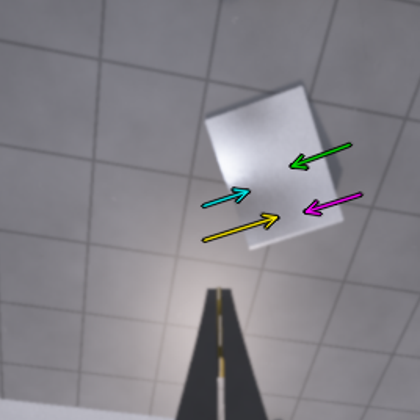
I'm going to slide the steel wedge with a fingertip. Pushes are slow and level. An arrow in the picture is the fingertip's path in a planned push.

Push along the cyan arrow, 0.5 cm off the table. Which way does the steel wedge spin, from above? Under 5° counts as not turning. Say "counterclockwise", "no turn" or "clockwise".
no turn
